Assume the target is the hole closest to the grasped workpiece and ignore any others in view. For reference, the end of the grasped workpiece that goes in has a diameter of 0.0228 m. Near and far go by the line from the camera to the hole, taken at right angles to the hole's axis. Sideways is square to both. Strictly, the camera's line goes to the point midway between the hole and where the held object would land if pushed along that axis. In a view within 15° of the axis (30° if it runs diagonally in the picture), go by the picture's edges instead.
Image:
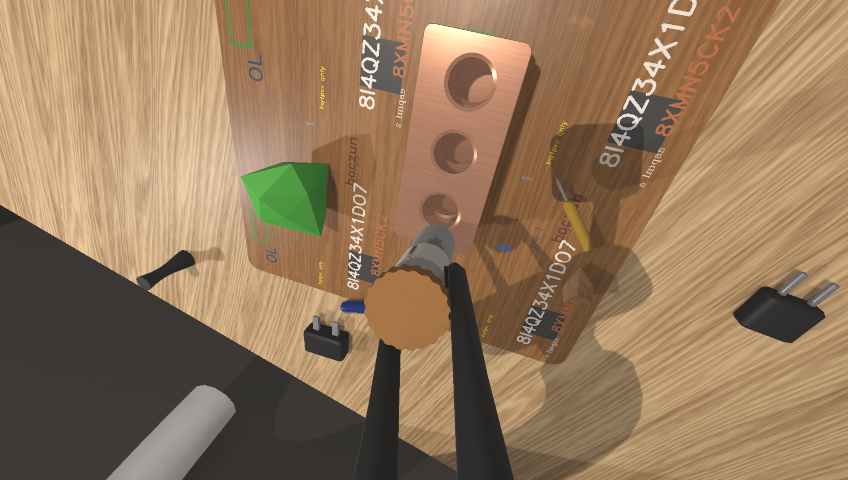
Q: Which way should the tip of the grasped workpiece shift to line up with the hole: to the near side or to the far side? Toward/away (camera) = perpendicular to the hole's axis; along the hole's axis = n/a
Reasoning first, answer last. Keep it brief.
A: Leading end at (435, 243), hole at (439, 212)
Gap along the axis ≈ 29.8 mm
Pushed straight in, it lands at (446, 222)
Its miss has a component of 6.0 px to the far side
Scale that way ≈ 1.38 px/mm
Offset = 6.0 / 1.38 = 4.3 mm
Answer: Near side
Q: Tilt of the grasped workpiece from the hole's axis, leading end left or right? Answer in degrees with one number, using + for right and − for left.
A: 0
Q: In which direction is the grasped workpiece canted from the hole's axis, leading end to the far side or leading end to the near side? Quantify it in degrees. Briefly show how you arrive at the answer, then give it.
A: If it were straight, the grasped workpiece would be seen about 31° from end-on
It's seen about 16° from end-on
Its tail end leans 31 - 16 = 15° to the near side, so its leading end points to the far side
Answer: 15° to the far side
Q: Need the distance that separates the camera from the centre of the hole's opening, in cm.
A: 21.7 cm
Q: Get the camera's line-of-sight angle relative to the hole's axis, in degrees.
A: 26
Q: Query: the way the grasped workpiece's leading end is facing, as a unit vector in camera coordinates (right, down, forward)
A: [0.14, -0.26, 0.96]
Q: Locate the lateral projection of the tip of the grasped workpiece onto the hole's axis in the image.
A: (428, 232)
